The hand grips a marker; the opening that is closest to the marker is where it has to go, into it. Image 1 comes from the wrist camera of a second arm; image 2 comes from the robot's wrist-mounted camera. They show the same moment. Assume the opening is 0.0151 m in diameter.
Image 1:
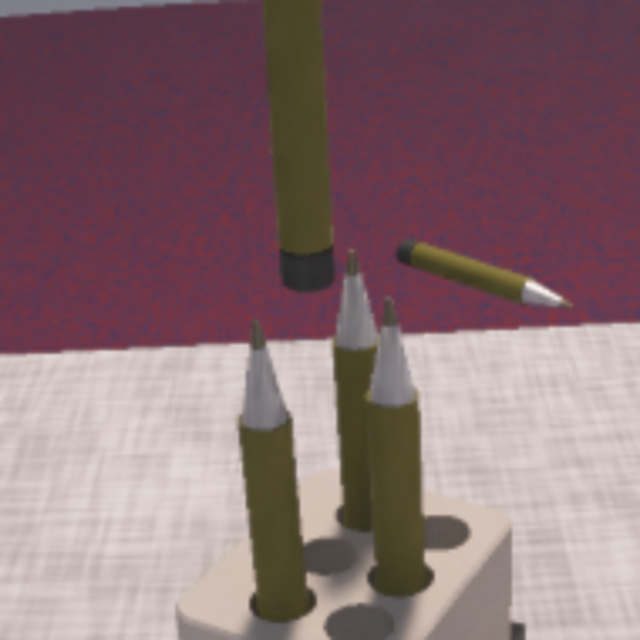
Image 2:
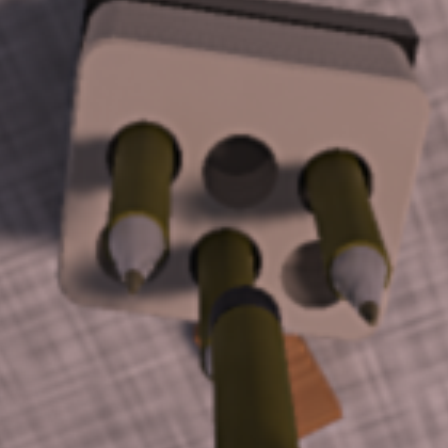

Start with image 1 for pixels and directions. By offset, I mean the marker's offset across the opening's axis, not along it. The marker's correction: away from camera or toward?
Away from the camera.
